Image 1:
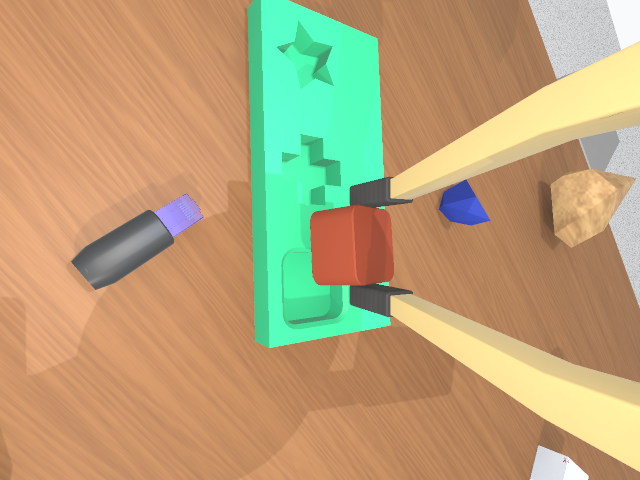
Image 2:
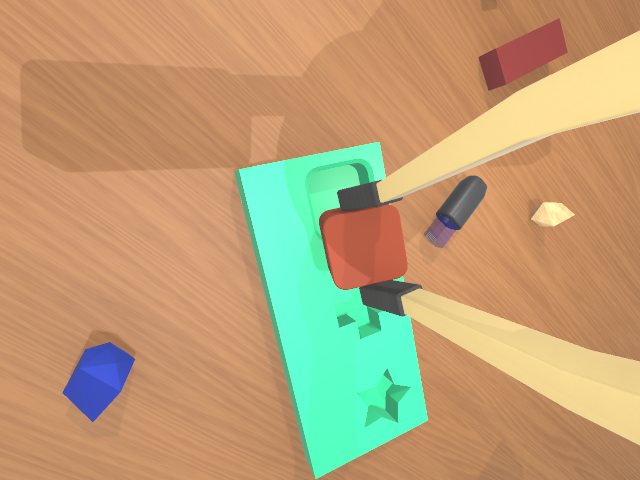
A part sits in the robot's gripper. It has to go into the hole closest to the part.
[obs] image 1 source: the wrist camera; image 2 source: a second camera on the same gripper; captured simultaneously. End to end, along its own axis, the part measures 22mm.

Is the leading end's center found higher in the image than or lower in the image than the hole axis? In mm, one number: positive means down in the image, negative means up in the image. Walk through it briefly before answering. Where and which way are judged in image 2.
Leading end at (356, 238), hole at (344, 200)
Gap along the axis ≈ 10.4 mm
Pushed straight in, it lands at (346, 236)
Its miss has a component of 35.5 px down in the image
Scale that way ≈ 2.04 px/mm
Offset = 35.5 / 2.04 = 17.4 mm
Answer: 17.4
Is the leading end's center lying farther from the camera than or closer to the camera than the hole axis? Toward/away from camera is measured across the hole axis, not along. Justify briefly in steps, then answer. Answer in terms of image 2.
Image 2: leading end at (356, 238), hole at (344, 200)
Image 1: leading end at (333, 248), hole at (316, 286)
Let g be the gap along the axis, d the offset away from image 2's camera, and s the offset downward in image 2
s ≈ 17.4 mm
In image 2 it looks 5.5 mm out along the axis: 0.43 g + 0.9 d - 0.11 s = 5.5
In image 1 it looks 5.7 mm out along the axis: 0.55 g - 0.82 d + 0.15 s = 5.7
Solving: g = 10.5 mm, d = 3.2 mm
Answer: Farther
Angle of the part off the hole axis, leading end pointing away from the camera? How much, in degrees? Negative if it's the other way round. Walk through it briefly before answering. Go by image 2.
Leading end at (356, 238)
20 mm back along its center line: (365, 247)
If it were straight, that would be at (378, 242)
The difference has a component of 11.7 px closer to the camera
At about 2.12 px/mm, that's 11.7 / 2.12 = 5.5 mm
Its rear end leans asin(5.5 / 20) = 16° that way, so its leading end points farther from the camera
Answer: 16
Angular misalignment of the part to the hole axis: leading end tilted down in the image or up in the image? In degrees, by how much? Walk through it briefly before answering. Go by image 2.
Leading end at (356, 238)
20 mm back along its center line: (365, 247)
If it were straight, that would be at (378, 242)
The difference has a component of 5.6 px down in the image
At about 2.42 px/mm, that's 5.6 / 2.42 = 2.3 mm
Its rear end leans asin(2.3 / 20) = 7° that way, so its leading end points up in the image
Answer: 7° up
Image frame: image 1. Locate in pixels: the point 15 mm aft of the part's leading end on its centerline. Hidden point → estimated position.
(361, 245)
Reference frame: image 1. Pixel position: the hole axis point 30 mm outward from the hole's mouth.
(358, 290)
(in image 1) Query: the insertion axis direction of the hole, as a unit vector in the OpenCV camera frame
[-0.55, 0.07, 0.83]
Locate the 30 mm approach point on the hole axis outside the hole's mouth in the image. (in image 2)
(376, 200)
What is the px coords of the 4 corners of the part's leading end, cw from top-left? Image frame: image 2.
(317, 213), (382, 199), (393, 262), (330, 276)
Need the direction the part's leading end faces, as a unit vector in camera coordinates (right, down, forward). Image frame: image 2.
[-0.07, -0.18, 0.98]
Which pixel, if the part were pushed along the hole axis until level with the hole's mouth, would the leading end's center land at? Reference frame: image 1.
(320, 249)
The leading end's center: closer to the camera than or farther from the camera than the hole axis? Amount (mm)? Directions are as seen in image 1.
1.7 mm farther
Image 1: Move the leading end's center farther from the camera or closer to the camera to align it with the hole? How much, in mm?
1.7 mm closer
